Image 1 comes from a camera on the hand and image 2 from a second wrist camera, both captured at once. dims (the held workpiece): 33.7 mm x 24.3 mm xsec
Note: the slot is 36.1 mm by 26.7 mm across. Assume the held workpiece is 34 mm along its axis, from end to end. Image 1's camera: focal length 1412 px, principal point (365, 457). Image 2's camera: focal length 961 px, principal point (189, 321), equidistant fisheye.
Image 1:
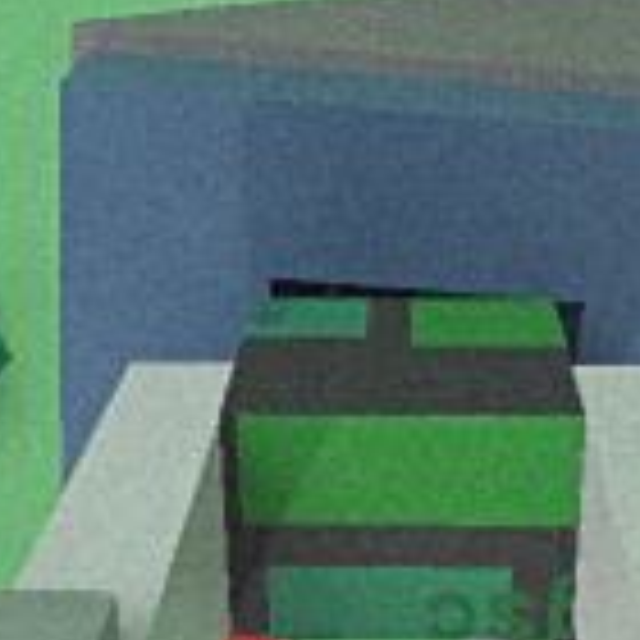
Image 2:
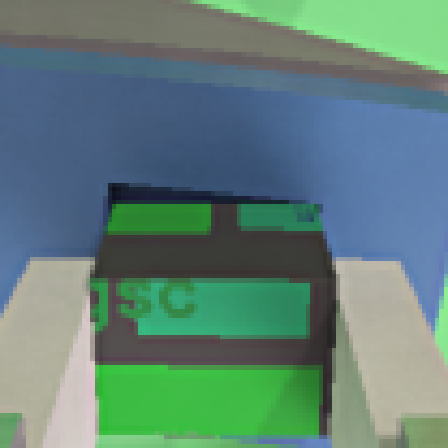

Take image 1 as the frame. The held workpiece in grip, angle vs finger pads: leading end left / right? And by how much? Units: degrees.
0°
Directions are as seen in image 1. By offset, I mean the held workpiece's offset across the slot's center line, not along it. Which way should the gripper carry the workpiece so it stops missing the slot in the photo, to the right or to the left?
It should carry it to the right.
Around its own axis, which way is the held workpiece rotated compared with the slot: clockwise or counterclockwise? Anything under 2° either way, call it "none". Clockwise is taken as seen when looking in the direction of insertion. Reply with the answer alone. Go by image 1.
Counterclockwise
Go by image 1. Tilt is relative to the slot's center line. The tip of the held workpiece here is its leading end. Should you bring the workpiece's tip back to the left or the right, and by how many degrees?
The left, 3°
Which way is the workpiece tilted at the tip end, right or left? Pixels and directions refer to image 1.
Right
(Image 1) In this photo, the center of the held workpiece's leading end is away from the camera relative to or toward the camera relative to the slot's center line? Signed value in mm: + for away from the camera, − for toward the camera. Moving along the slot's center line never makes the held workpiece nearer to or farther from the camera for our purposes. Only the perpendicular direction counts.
-1
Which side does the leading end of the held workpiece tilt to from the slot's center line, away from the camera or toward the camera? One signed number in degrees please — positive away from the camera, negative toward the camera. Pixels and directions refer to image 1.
1
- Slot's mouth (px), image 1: (416, 398)
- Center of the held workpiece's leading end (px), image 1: (403, 398)
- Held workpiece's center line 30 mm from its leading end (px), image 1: (401, 513)
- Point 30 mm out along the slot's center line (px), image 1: (431, 514)
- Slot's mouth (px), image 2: (206, 267)
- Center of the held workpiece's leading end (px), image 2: (215, 272)
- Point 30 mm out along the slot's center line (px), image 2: (193, 341)
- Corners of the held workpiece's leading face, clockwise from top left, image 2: (114, 203), (316, 204), (310, 337), (119, 336)
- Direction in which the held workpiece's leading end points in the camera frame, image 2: [0.03, -0.41, 0.91]
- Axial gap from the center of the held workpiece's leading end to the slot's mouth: 1 mm
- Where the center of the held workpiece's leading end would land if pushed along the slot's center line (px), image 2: (215, 270)
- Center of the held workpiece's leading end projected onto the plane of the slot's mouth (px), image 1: (403, 395)
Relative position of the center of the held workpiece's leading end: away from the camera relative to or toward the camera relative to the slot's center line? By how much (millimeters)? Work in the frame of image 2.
0 mm
